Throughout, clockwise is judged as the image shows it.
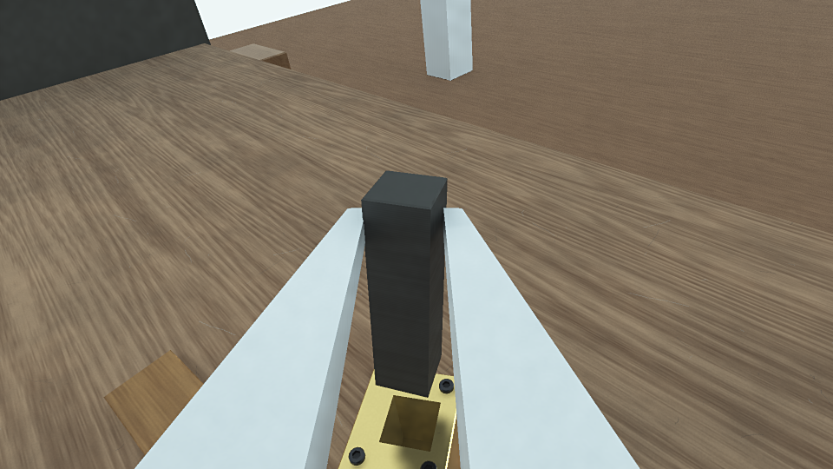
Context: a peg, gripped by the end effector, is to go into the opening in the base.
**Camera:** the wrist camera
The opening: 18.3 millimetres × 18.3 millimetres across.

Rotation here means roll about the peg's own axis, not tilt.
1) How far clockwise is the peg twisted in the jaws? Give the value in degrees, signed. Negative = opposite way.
16.0
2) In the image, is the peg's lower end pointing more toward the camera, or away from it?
away
